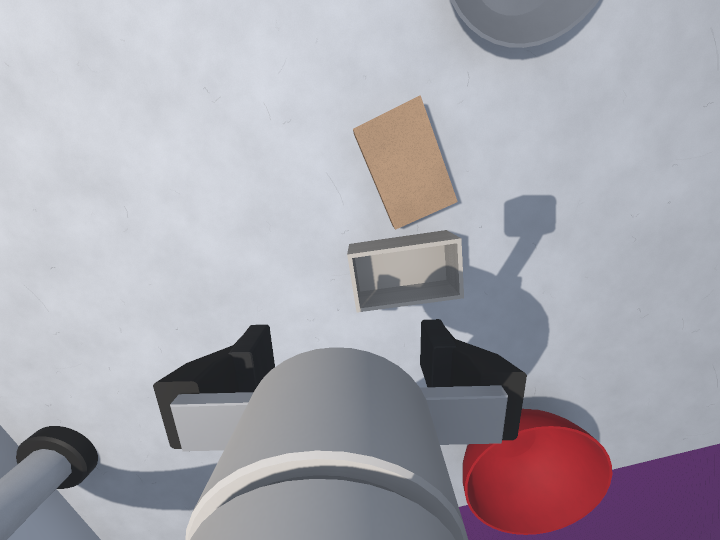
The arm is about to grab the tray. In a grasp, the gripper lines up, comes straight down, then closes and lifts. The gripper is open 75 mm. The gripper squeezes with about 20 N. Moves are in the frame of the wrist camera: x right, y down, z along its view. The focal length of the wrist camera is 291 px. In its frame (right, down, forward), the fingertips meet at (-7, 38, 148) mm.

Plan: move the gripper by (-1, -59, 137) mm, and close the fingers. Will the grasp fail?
Yes
